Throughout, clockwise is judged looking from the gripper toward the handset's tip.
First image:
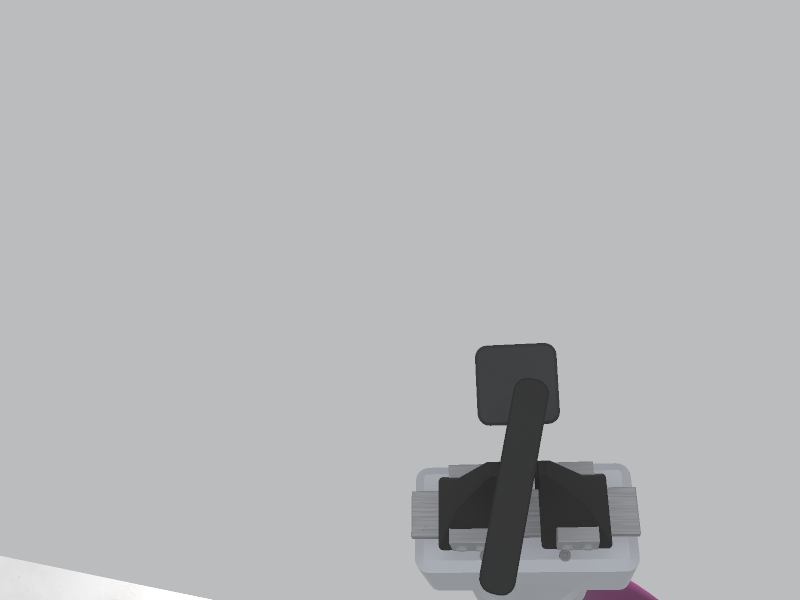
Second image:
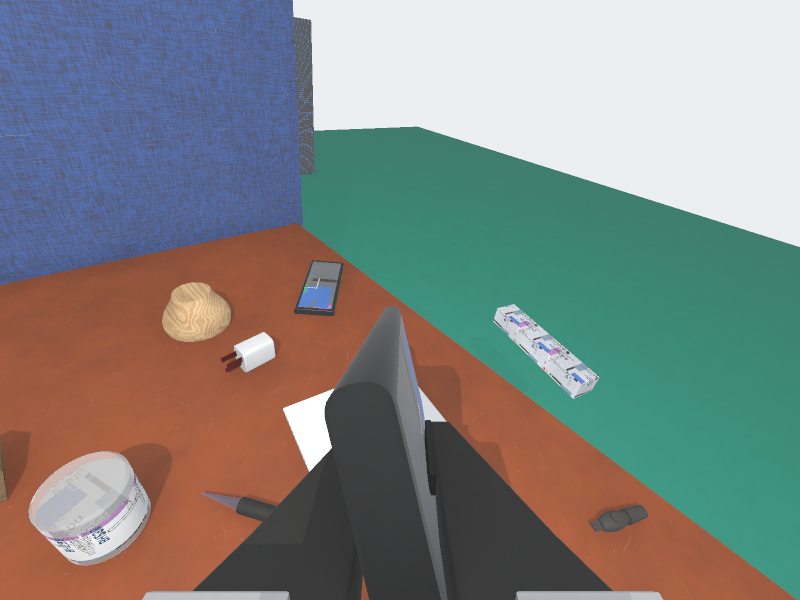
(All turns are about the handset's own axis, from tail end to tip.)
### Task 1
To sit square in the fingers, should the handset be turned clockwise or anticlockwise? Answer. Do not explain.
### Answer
clockwise
